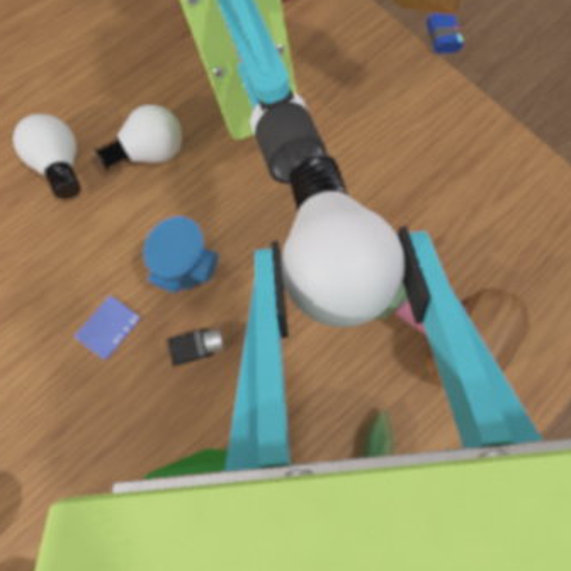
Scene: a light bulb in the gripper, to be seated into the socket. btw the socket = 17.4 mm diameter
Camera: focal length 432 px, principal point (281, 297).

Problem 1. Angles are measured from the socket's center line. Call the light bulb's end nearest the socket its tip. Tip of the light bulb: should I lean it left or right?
Left.
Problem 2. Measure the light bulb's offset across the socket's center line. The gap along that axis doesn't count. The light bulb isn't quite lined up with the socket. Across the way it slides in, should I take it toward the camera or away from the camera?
away
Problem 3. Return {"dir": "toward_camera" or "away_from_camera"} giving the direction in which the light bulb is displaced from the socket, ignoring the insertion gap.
{"dir": "toward_camera"}
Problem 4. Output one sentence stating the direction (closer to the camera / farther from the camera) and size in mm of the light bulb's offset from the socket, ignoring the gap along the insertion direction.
The light bulb is 3.7 mm closer to the camera.
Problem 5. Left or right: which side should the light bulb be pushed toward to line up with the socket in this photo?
left
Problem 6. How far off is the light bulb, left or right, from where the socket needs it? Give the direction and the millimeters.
3.4 mm right
